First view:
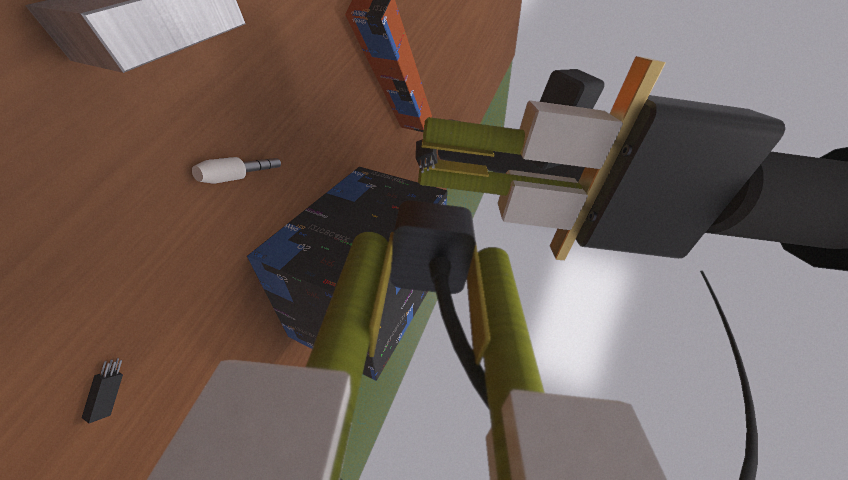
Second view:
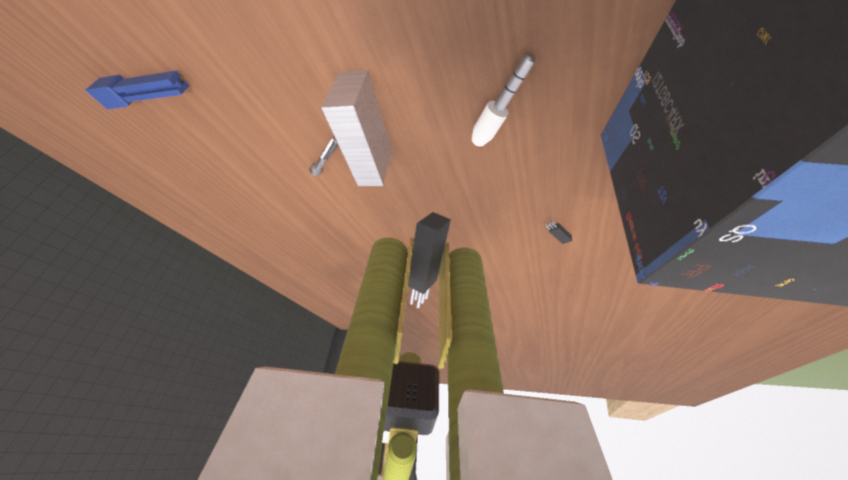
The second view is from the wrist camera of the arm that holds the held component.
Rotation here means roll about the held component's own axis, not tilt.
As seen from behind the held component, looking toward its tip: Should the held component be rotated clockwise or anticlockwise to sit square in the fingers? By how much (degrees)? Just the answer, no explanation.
anticlockwise, 29 deg

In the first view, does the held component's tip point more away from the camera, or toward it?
toward

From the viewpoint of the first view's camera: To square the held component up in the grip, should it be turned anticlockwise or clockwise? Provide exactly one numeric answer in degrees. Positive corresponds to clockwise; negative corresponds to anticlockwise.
+29

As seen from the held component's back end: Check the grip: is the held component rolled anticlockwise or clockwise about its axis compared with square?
clockwise
